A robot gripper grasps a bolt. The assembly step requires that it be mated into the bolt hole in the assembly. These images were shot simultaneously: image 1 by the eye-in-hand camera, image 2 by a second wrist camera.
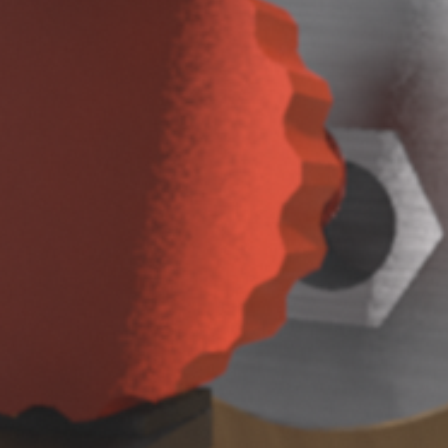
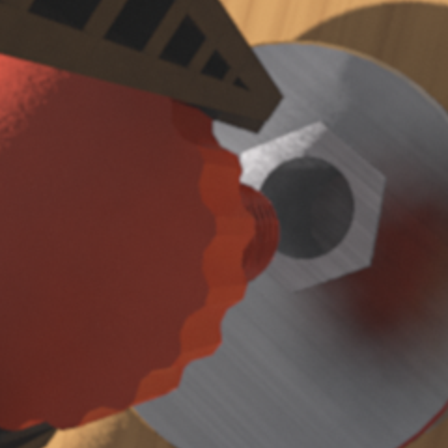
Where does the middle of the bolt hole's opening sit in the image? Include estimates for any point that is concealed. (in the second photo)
[304, 207]
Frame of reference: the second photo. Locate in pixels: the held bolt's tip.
[229, 233]
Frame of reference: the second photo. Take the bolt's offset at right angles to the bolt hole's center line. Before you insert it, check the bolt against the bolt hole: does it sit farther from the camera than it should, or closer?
Farther
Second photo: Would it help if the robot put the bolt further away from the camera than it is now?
No
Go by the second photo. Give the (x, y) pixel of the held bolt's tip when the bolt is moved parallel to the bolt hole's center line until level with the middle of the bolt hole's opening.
[283, 239]
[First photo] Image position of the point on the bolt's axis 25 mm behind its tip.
[218, 172]
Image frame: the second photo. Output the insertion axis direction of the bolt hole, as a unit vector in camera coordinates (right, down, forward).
[0.30, 0.03, 0.95]
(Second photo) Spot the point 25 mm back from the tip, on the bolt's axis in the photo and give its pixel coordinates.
[174, 233]
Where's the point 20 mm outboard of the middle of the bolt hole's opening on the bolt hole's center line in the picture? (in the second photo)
[272, 201]
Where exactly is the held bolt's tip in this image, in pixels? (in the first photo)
[281, 176]
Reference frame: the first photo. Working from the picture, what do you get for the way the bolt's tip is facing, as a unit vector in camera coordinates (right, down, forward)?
[0.23, 0.02, 0.97]
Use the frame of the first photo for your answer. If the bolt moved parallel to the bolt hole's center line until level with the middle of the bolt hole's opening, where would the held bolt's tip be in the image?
[331, 175]
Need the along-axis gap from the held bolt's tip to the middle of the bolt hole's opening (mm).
30
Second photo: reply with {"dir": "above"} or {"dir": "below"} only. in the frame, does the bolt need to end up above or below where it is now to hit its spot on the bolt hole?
{"dir": "above"}
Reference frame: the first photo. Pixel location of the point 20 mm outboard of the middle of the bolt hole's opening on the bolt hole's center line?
[300, 230]
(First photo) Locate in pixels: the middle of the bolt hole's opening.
[331, 224]
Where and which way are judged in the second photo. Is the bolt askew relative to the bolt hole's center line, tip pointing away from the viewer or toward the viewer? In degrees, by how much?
1 degree away
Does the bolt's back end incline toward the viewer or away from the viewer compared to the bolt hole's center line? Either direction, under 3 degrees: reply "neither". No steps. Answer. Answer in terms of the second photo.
neither
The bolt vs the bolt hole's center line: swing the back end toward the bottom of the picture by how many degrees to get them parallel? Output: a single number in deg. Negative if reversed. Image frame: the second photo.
-2
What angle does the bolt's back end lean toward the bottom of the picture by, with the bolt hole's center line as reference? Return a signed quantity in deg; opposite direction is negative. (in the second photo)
+2
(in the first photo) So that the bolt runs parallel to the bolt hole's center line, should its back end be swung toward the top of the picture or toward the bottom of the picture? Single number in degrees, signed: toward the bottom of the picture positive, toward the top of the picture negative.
+1
